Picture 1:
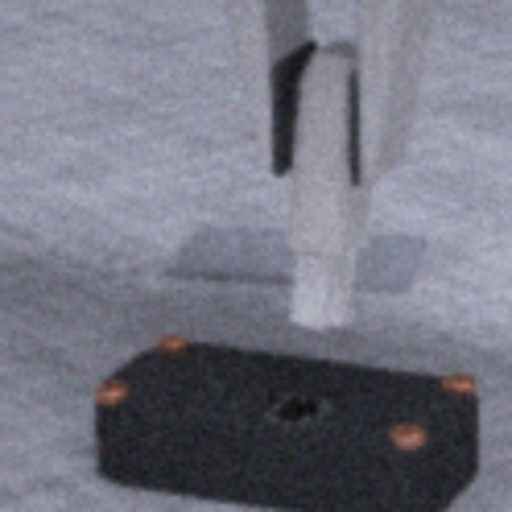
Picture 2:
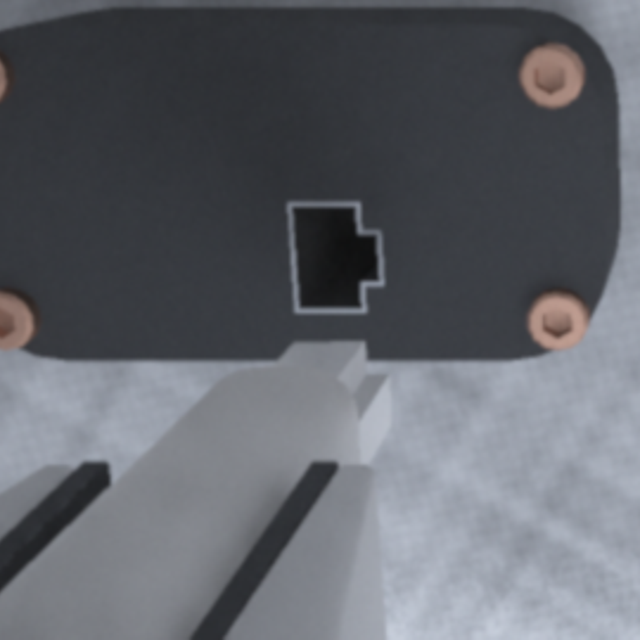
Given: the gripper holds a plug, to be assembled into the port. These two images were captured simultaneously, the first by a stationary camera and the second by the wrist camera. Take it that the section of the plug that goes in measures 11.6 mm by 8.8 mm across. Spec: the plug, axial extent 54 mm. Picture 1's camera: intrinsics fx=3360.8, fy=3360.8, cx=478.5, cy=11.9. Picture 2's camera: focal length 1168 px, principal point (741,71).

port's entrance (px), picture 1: (295,409)
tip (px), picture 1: (318,319)
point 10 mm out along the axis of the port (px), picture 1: (295,362)
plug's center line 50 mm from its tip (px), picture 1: (342,67)
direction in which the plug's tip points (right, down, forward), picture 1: [-0.10, 0.97, 0.22]
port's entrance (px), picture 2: (327,258)
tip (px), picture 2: (332,400)
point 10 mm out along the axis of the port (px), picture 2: (294,289)
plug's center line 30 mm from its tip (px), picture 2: (217,558)
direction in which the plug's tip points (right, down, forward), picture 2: [-0.08, -0.09, 0.99]
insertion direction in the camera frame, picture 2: [0.00, -0.17, 0.99]
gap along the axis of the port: 22.4 mm
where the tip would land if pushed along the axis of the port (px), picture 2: (400,312)
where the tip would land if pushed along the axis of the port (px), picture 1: (320,427)
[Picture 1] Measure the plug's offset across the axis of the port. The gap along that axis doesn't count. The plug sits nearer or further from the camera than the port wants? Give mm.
Nearer, 9.1 mm.
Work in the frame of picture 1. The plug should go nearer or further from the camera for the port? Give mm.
Further, 9.1 mm.
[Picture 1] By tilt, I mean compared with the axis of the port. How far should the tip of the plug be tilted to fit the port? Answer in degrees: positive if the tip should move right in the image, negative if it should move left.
+6°
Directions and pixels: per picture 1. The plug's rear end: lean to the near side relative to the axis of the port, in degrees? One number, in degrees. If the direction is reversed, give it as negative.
-2
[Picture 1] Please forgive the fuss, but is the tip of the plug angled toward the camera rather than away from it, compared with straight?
Yes
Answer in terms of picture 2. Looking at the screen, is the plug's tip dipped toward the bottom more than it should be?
Yes
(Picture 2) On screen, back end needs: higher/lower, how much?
Lower, 5°
